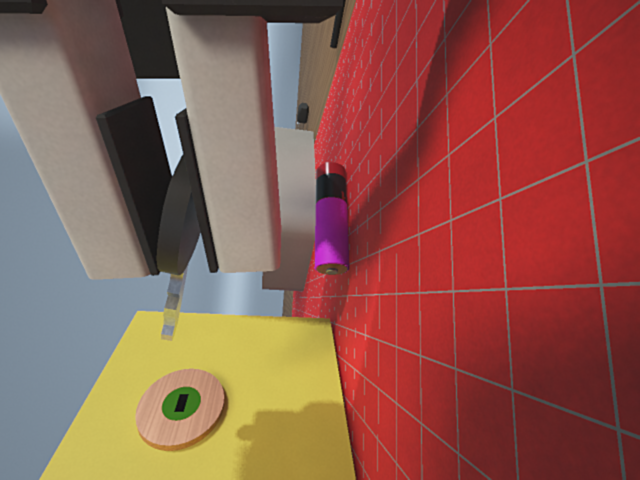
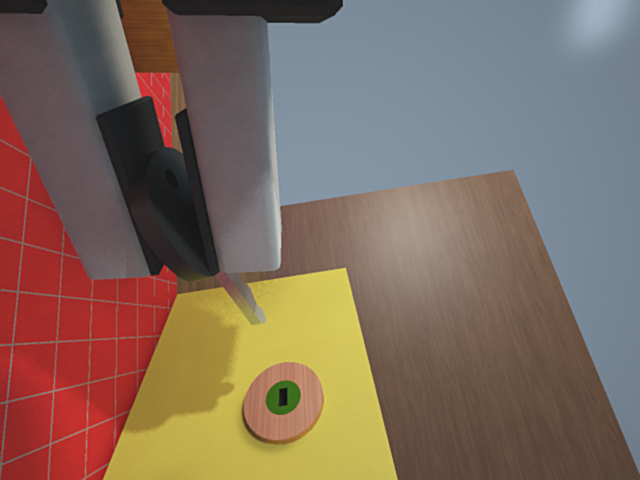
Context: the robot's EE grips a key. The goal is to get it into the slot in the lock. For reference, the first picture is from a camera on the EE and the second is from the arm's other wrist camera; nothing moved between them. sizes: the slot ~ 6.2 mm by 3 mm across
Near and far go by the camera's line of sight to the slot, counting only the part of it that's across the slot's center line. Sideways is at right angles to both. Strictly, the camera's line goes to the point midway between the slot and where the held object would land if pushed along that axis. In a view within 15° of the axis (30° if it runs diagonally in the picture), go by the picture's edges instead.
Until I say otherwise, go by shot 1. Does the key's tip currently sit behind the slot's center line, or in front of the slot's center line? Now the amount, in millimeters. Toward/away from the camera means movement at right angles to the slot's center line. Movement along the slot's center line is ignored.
In front, 3.0 mm
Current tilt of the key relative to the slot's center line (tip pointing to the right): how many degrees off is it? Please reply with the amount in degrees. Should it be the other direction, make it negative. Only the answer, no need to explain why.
-11
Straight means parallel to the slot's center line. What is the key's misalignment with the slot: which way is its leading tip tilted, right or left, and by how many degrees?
Left, 11 degrees
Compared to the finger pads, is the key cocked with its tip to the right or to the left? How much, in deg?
Left, 19 degrees
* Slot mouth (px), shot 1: [181, 402]
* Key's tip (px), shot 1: [167, 337]
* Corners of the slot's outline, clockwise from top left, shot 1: [179, 394], [188, 394], [183, 411], [174, 411]
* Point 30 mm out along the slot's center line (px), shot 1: [173, 337]
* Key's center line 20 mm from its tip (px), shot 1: [177, 277]
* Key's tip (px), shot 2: [261, 321]
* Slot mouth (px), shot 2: [283, 396]
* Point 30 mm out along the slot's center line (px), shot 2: [262, 339]
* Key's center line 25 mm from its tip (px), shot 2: [217, 259]
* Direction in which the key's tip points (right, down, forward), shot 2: [0.31, 0.74, 0.59]
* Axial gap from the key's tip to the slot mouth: 33.6 mm
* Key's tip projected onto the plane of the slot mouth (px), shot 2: [284, 387]
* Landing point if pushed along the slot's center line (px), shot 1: [177, 412]
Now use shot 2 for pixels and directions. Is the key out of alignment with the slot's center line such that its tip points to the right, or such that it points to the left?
Right
